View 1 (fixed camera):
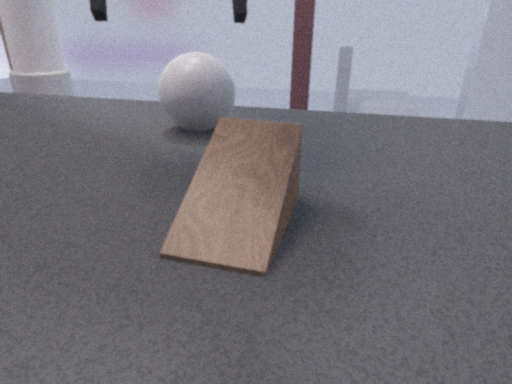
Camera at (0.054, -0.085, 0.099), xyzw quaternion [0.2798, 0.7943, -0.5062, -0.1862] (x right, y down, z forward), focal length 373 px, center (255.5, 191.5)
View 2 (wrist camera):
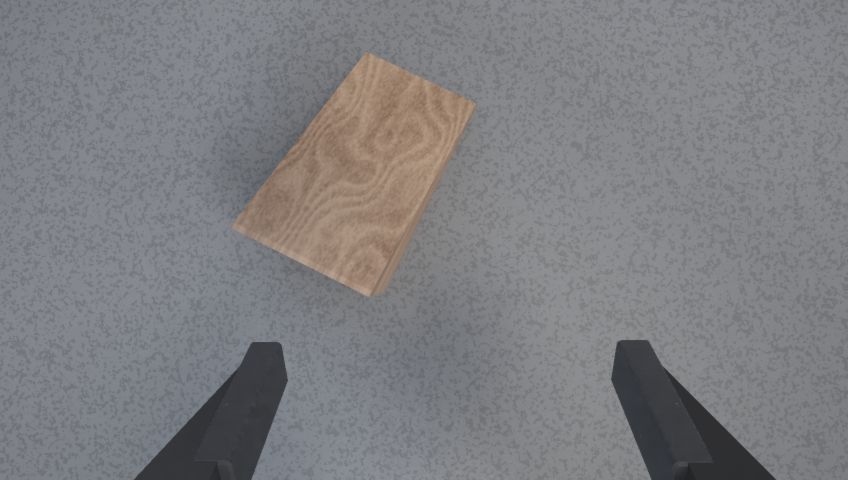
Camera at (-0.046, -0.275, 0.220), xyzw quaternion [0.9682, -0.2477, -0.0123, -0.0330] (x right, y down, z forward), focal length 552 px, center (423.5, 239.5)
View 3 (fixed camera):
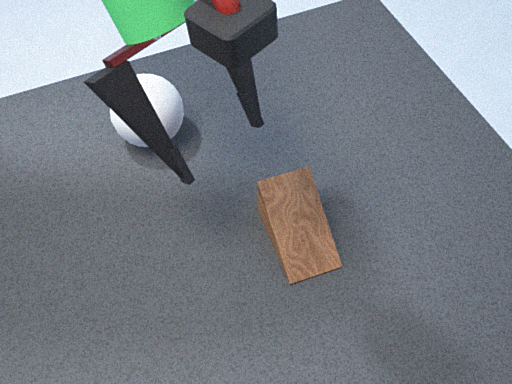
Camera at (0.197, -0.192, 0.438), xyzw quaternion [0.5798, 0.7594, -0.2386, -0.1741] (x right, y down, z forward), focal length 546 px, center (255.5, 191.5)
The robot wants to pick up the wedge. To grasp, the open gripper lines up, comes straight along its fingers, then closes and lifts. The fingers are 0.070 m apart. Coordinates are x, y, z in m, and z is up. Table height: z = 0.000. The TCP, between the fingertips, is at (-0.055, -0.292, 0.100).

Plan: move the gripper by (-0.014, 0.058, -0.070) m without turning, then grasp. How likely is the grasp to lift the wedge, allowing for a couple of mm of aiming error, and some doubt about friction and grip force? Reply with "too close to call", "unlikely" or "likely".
too close to call
